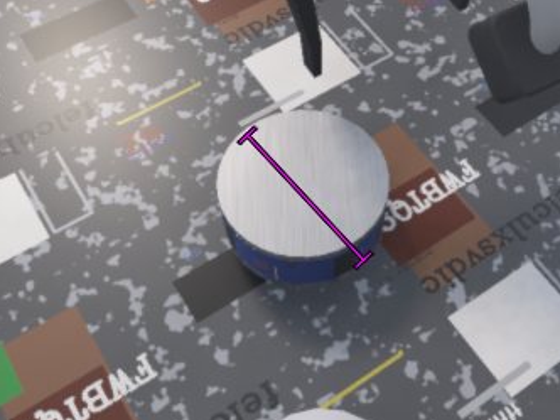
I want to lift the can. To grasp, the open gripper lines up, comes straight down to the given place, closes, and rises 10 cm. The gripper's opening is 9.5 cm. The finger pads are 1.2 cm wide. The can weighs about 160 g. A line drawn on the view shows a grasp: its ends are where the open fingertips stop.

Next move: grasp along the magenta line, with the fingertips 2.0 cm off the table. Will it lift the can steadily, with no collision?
Yes
